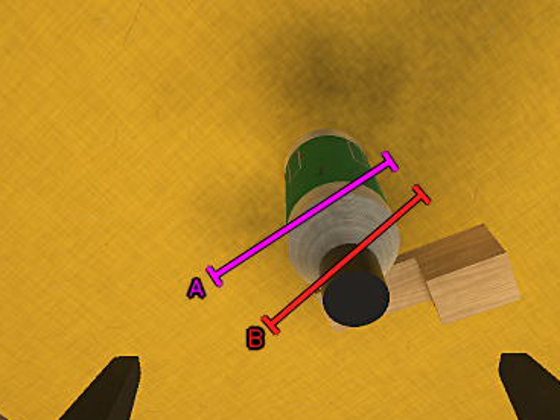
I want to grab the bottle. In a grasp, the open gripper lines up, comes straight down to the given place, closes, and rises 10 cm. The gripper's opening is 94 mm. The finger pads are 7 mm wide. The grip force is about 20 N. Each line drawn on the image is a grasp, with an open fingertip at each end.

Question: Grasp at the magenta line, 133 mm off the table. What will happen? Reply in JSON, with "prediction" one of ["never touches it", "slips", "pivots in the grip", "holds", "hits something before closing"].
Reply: {"prediction": "never touches it"}
